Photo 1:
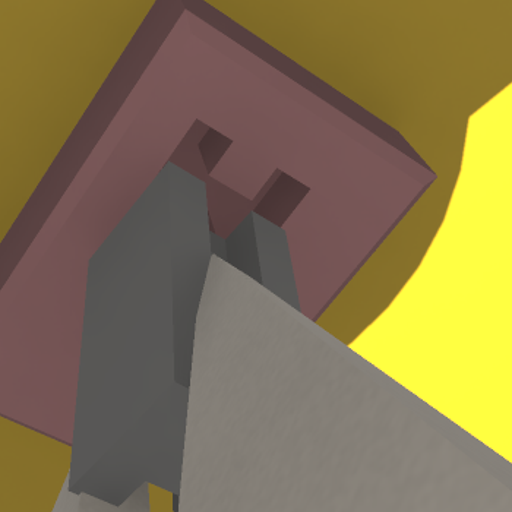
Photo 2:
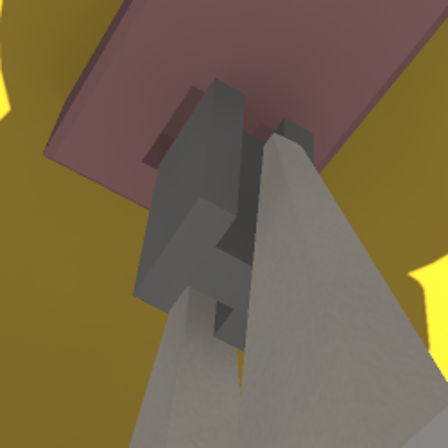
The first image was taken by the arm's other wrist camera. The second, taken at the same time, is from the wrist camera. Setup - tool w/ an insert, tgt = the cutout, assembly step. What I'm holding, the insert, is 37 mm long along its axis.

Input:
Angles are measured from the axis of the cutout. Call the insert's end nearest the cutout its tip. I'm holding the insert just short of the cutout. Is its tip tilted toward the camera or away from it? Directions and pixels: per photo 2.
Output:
Away from the camera.
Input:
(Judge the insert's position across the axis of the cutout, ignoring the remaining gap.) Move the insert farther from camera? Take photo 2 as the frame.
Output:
Yes
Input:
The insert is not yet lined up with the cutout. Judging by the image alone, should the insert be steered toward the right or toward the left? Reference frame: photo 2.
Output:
Toward the left
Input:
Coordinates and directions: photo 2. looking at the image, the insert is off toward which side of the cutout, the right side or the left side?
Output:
the right side
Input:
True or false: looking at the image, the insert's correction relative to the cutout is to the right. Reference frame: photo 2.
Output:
False
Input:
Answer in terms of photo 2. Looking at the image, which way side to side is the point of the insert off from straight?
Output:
Left
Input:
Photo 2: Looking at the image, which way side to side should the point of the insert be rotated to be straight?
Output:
Right
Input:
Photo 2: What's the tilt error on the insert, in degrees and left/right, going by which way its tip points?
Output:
3° left
